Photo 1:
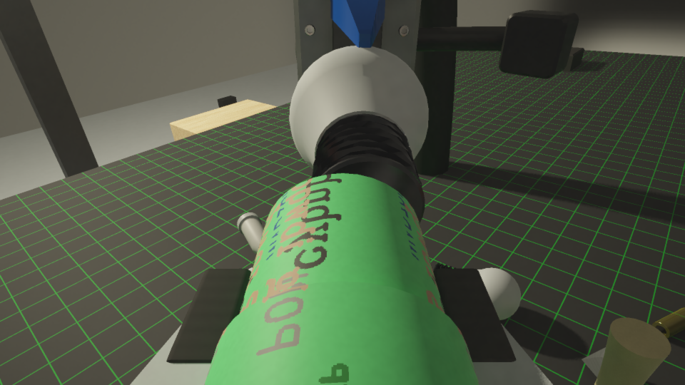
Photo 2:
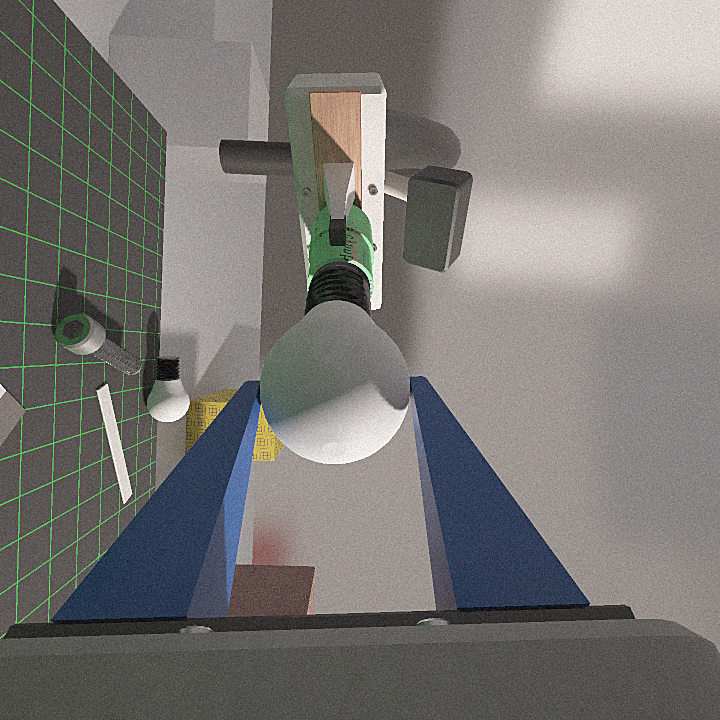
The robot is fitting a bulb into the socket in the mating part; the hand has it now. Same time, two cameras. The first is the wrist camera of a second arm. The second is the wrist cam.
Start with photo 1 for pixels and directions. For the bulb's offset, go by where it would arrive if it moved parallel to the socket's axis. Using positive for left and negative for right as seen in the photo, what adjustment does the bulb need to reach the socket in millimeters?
+5.3 mm

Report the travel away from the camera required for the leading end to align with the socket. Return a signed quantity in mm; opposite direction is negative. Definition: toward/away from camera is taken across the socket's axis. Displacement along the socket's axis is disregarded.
-0.4

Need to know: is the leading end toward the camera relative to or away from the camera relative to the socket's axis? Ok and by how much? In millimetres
away, 0.4 mm

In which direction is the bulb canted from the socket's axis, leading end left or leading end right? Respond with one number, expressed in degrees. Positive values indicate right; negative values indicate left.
0

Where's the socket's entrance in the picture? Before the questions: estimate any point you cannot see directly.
[342, 241]

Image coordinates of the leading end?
[367, 210]

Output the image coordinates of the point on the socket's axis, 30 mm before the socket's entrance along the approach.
[342, 168]

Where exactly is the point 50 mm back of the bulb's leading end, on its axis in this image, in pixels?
[359, 124]

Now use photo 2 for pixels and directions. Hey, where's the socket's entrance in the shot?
[340, 287]

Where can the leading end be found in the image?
[339, 291]

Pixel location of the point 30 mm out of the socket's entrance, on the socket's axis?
[339, 329]

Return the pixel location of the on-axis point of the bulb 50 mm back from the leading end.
[336, 376]

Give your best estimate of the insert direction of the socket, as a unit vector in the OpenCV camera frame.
[-0.02, -0.67, 0.74]

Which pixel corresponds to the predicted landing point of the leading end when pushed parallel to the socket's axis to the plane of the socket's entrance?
[339, 277]

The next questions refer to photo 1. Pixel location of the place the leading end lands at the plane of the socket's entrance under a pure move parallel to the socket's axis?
[370, 242]

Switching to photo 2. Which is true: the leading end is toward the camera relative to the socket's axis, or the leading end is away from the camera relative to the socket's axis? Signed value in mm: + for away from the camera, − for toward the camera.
-5.3
